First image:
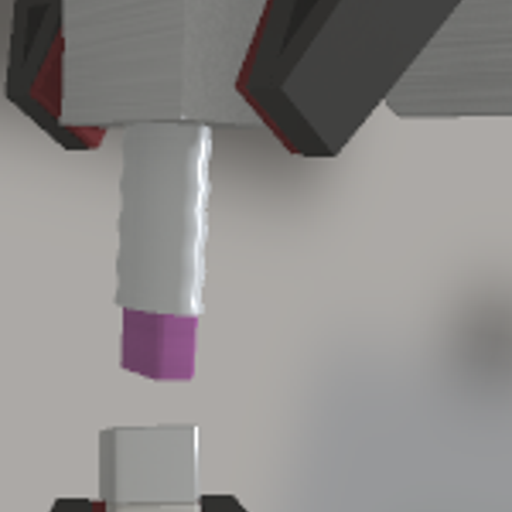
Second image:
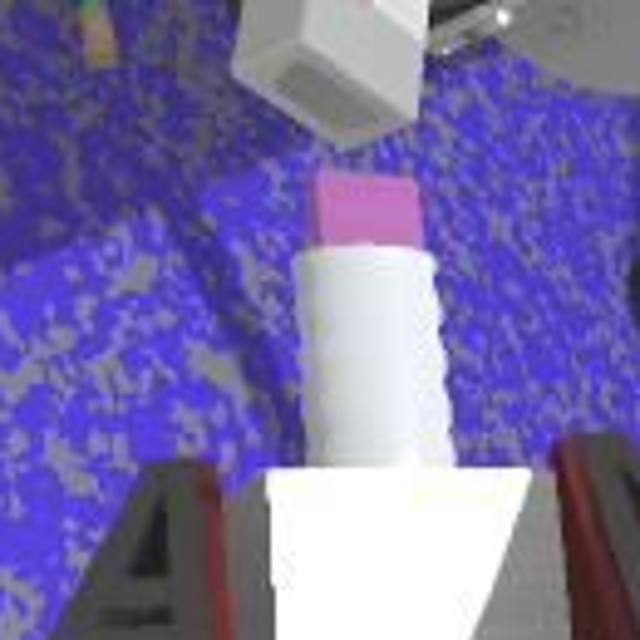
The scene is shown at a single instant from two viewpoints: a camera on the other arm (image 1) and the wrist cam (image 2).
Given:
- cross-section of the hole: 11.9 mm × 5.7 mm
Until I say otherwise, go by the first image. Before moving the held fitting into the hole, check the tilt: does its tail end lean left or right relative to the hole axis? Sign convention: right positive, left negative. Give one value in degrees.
5
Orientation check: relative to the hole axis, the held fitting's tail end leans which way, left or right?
Right
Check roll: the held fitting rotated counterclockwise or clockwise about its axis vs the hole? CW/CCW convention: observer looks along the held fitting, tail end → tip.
Counterclockwise
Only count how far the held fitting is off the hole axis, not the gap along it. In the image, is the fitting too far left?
No
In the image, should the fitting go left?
Yes
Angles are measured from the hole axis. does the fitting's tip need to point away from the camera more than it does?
no
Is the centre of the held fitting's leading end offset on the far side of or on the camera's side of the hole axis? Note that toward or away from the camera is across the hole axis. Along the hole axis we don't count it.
Camera's side
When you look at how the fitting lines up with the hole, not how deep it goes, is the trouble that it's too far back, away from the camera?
No
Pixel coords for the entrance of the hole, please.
(146, 427)
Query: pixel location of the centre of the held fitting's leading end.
(153, 373)
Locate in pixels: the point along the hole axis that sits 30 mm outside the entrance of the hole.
(141, 197)
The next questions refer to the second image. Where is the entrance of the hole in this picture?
(323, 99)
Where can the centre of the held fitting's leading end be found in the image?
(356, 183)
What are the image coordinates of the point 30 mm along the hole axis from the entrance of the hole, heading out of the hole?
(278, 379)
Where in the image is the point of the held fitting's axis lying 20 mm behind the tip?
(375, 382)
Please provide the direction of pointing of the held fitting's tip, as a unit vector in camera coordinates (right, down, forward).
[-0.03, -0.90, 0.44]
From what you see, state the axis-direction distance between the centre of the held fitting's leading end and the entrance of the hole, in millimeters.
7
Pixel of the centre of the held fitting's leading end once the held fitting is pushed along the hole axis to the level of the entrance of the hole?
(363, 127)
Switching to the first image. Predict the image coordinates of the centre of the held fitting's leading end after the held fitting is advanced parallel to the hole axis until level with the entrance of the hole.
(154, 426)
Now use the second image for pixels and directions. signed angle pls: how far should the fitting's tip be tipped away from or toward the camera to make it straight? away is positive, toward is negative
+9°
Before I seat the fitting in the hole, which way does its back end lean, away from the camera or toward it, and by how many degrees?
Away from the camera, by 9 degrees.
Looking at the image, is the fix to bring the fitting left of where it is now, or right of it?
The fix is to bring it left.
